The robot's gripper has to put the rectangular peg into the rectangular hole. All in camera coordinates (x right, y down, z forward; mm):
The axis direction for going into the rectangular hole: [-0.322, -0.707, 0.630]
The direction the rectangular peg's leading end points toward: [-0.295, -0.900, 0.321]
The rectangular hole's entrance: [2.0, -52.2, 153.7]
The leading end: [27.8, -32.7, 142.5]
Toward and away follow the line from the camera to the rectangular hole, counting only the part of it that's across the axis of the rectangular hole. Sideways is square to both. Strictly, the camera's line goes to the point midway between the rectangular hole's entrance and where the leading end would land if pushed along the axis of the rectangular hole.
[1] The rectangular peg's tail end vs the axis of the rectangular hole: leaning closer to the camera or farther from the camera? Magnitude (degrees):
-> Farther, 17 deg
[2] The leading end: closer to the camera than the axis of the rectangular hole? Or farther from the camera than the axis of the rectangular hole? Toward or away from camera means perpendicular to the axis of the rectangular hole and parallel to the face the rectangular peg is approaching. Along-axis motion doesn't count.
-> Farther
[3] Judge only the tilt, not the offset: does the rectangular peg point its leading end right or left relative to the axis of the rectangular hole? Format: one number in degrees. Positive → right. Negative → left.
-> 12
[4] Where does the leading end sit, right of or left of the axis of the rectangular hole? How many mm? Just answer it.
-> Right, 12 mm
